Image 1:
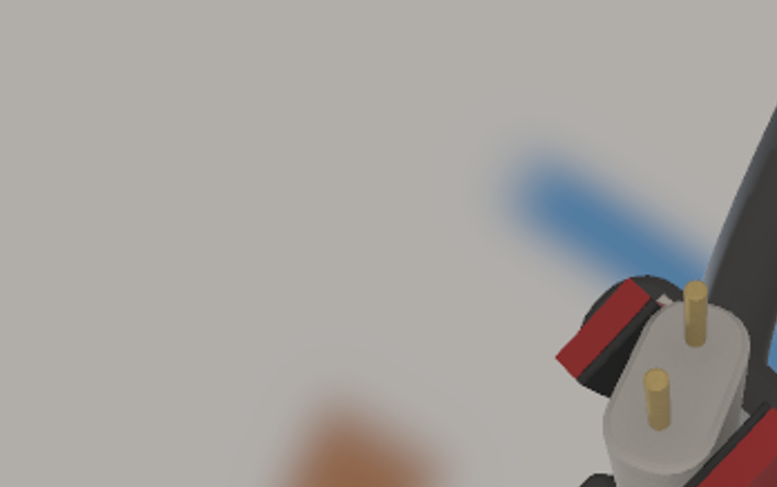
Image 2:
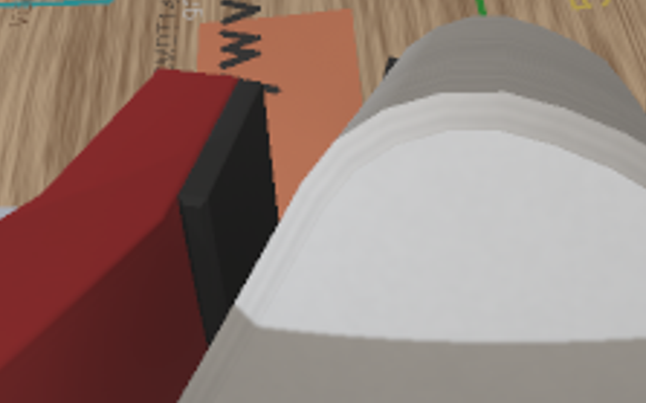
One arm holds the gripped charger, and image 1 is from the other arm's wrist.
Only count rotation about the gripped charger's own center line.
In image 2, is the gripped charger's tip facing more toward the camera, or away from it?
Away
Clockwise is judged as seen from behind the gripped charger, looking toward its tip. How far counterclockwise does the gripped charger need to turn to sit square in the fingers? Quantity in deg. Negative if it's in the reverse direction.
26
